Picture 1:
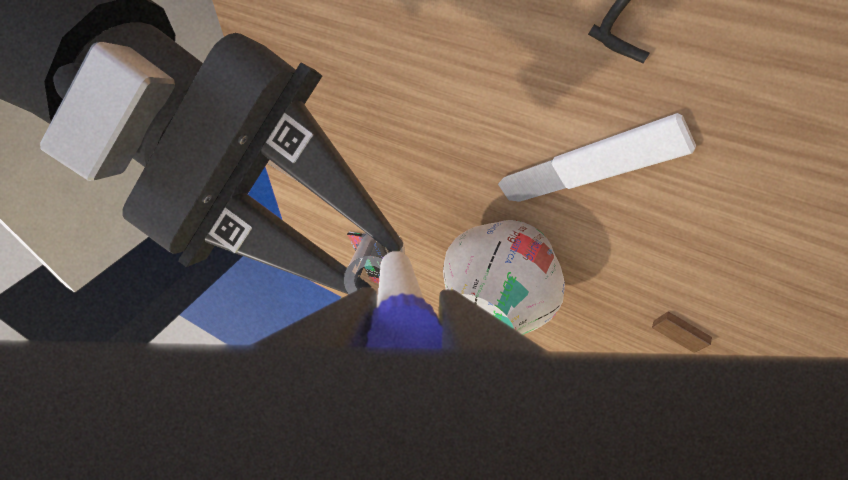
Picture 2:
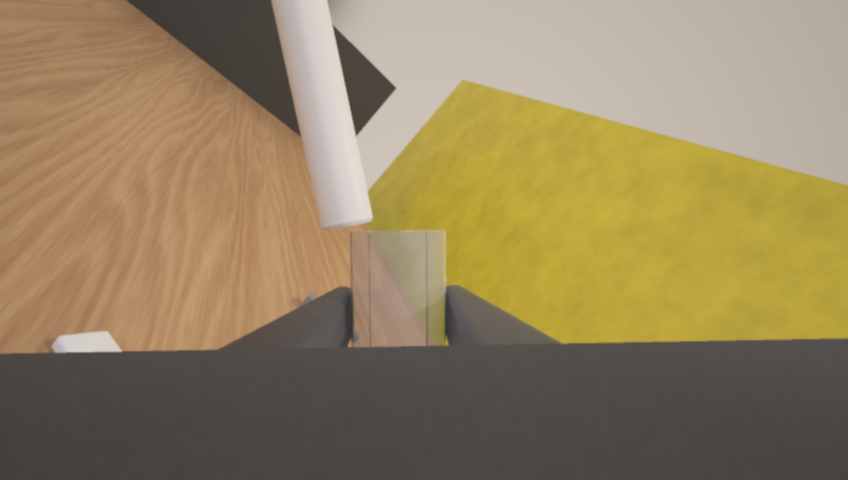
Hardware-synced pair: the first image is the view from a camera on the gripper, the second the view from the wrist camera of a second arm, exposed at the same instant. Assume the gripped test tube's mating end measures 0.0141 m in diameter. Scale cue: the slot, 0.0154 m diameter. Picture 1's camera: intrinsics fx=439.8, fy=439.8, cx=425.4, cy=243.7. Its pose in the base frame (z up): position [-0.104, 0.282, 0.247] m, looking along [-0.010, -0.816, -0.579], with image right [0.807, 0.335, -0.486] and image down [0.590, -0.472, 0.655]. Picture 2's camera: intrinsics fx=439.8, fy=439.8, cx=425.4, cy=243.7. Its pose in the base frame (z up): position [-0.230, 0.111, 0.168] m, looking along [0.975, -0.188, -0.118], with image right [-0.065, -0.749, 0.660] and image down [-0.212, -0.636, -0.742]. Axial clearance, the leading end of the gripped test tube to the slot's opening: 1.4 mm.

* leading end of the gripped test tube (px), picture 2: [348, 226]
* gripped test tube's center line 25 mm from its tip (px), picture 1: [397, 276]
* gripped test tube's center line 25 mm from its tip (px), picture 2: [328, 135]
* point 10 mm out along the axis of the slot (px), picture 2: [397, 192]
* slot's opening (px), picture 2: [397, 231]

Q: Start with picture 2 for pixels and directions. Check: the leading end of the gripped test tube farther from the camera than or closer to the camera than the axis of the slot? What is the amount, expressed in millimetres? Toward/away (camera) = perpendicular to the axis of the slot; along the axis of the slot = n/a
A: 6.2 mm farther

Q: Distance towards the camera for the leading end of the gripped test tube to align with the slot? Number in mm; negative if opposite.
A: 6.2

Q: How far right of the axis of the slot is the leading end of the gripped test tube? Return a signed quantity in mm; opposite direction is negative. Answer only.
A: -13.2

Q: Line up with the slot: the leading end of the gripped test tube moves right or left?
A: right
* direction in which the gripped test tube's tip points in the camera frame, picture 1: [-0.09, -0.11, 0.99]
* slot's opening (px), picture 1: [370, 281]

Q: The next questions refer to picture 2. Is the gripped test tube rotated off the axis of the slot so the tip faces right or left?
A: right

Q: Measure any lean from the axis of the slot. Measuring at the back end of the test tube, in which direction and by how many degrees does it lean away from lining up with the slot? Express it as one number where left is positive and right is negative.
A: +11°
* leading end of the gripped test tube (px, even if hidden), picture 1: [395, 266]
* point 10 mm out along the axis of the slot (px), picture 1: [367, 289]
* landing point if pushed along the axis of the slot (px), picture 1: [396, 265]
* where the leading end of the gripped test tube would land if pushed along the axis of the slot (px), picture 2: [348, 231]

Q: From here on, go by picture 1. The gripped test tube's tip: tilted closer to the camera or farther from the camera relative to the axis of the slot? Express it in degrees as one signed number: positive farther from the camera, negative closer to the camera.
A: 11

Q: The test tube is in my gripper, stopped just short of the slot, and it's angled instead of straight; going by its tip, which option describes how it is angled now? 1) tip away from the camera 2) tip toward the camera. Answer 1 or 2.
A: 1
